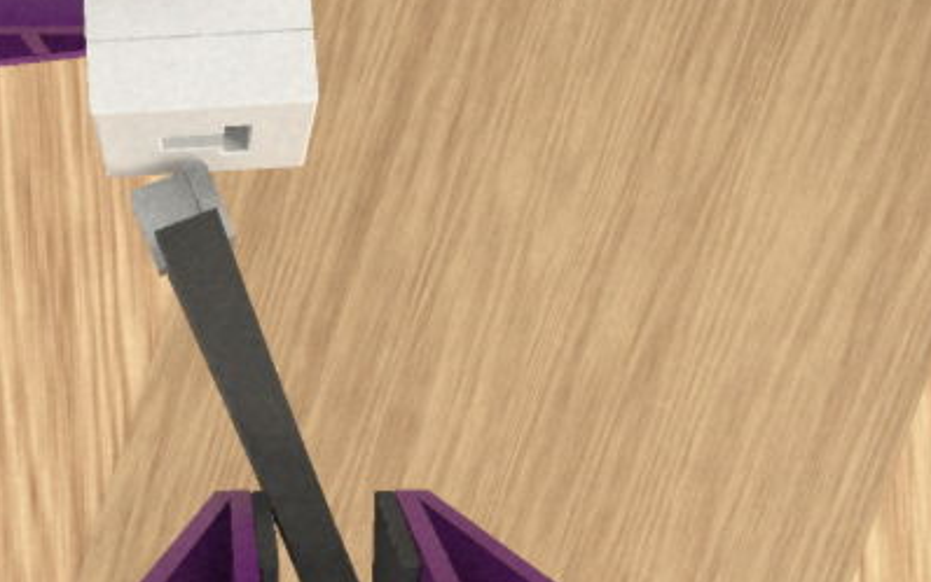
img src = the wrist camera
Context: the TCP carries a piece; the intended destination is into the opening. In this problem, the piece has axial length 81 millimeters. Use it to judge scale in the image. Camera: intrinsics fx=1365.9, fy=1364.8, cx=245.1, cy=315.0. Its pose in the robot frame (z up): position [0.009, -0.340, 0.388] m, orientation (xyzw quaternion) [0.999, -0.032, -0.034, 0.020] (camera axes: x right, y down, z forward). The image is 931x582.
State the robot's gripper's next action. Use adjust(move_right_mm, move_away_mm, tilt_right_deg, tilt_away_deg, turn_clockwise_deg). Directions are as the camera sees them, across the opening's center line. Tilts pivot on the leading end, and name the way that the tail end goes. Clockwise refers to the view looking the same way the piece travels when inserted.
adjust(4.2, -8.4, -18, -1, 0)
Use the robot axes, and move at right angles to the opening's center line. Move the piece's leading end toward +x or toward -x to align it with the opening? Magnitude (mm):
+x, 5 mm
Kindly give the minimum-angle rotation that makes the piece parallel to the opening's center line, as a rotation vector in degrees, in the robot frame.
[-3, -4, -17]
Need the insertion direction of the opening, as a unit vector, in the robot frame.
[-0.02, 0.98, -0.22]
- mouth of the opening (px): [205, 142]
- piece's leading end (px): [165, 182]
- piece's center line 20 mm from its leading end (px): [238, 359]
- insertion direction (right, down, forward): [-0.07, -0.98, 0.18]
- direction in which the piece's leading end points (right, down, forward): [-0.37, -0.91, 0.15]
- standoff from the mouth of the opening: 1 mm
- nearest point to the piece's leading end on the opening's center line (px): [206, 155]
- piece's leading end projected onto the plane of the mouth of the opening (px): [165, 169]
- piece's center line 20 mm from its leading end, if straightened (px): [177, 372]
